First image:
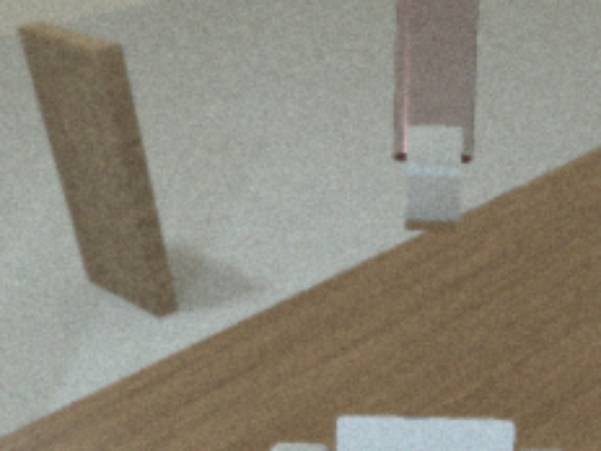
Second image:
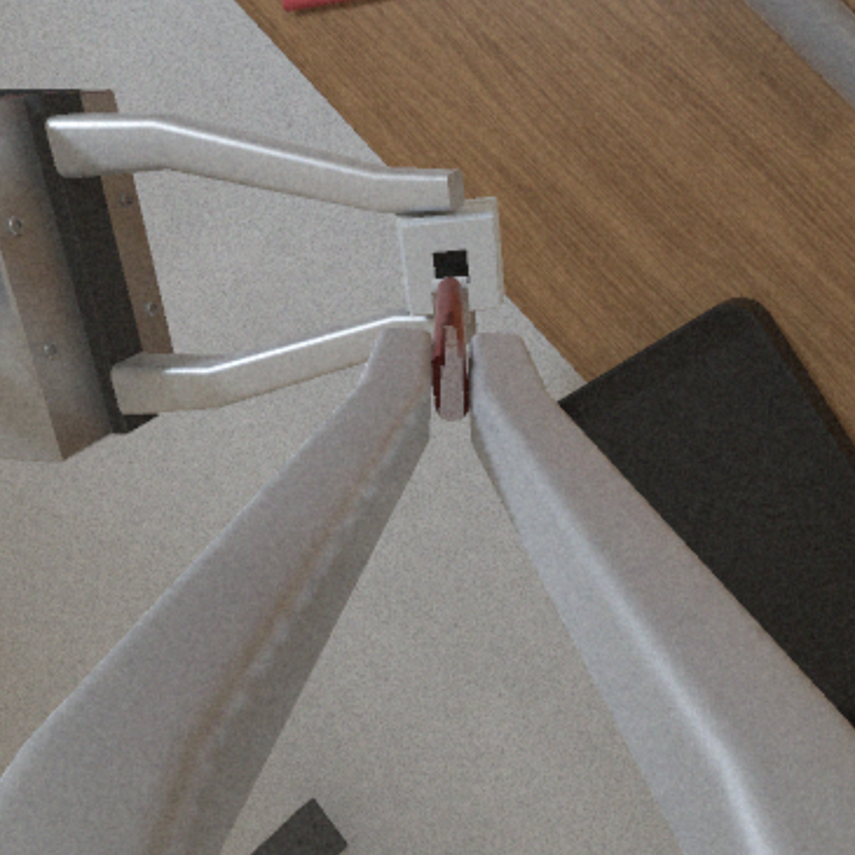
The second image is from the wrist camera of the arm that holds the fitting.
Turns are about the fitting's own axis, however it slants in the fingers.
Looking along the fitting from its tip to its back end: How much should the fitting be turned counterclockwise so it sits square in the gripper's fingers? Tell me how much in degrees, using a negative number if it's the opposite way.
9.0
